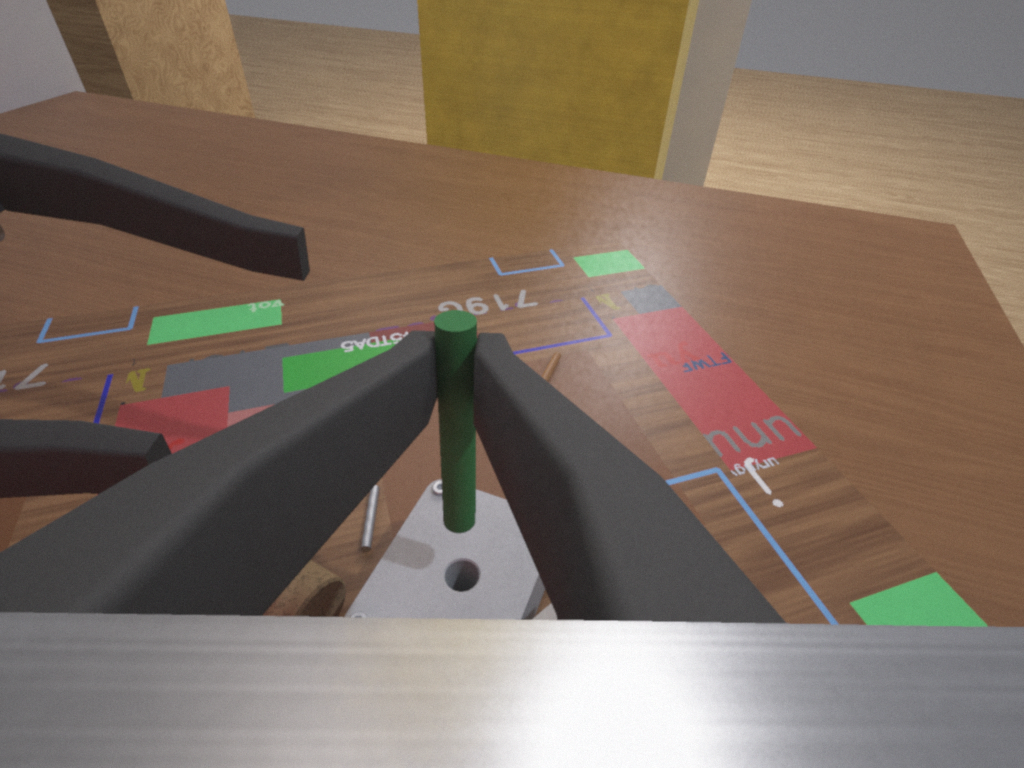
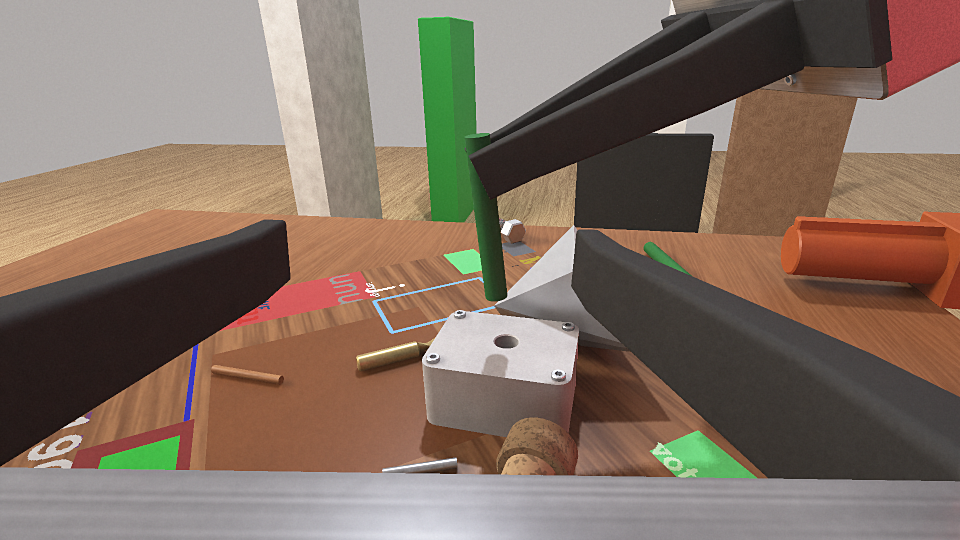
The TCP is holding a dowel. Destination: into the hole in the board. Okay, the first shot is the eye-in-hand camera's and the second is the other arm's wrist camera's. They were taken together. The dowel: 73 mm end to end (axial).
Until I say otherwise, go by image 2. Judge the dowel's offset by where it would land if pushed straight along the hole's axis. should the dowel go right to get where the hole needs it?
yes
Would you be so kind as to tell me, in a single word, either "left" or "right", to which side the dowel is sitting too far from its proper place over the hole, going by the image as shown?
left
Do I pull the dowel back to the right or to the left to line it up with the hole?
right
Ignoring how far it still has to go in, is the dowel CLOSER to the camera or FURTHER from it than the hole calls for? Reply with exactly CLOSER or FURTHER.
CLOSER
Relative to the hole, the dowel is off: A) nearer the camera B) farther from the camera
A
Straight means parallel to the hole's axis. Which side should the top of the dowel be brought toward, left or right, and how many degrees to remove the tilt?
Right, 5°
